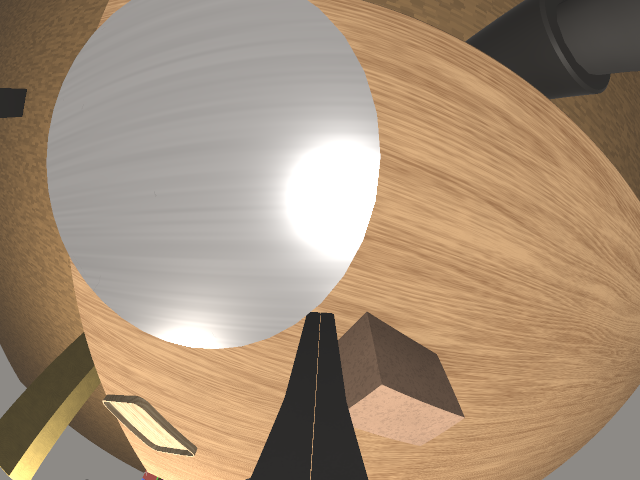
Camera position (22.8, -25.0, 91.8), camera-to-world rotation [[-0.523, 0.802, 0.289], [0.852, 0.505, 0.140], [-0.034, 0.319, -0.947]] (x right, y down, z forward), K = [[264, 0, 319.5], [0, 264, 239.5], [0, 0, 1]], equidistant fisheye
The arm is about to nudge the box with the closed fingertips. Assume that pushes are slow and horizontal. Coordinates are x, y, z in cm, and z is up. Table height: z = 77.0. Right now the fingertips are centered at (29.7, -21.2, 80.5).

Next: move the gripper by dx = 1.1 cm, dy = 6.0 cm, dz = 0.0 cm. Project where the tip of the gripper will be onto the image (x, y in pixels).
(394, 367)

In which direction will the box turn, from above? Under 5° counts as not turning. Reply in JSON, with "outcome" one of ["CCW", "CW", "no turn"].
{"outcome": "CW"}

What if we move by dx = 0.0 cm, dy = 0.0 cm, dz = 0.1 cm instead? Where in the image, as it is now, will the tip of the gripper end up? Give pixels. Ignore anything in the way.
(320, 315)

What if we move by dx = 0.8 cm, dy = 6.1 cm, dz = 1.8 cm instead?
(406, 386)

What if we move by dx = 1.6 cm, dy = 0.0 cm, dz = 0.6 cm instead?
(304, 341)

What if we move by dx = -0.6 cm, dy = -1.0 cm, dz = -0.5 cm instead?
(309, 292)

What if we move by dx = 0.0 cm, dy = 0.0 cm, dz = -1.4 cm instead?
(321, 300)

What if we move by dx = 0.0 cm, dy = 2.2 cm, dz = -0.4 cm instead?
(354, 327)
